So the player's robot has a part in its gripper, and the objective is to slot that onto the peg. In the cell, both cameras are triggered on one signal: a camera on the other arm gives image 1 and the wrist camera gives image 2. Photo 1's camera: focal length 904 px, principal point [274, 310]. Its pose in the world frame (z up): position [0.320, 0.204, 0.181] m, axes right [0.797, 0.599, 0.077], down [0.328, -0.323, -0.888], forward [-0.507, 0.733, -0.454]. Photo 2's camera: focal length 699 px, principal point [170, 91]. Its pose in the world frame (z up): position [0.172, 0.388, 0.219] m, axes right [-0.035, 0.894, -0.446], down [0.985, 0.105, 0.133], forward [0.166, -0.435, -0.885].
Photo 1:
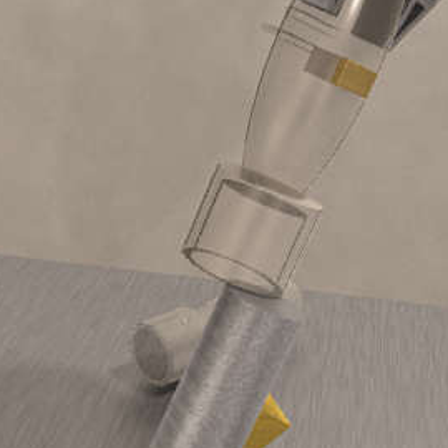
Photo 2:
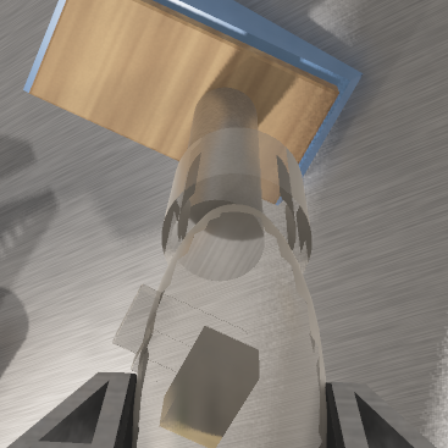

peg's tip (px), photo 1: [265, 299]
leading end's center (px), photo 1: [232, 271]
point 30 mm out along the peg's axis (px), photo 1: [328, 166]
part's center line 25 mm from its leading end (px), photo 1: [279, 164]
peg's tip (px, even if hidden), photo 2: [217, 241]
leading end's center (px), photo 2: [238, 186]
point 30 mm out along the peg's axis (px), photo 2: [211, 343]
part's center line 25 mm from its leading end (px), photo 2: [235, 257]
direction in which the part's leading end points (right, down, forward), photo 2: [0.11, -0.31, 0.94]
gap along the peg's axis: 0.4 mm
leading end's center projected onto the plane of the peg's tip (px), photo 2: [238, 185]
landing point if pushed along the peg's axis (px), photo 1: [232, 273]
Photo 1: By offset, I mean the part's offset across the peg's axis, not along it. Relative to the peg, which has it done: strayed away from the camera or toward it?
away
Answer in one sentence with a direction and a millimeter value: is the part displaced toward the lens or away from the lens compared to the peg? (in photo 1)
It is displaced 9.2 mm away from the lens.
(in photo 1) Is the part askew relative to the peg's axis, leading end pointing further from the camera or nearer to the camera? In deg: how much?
0.2° further
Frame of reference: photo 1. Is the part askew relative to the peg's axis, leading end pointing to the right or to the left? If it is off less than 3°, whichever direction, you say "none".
none
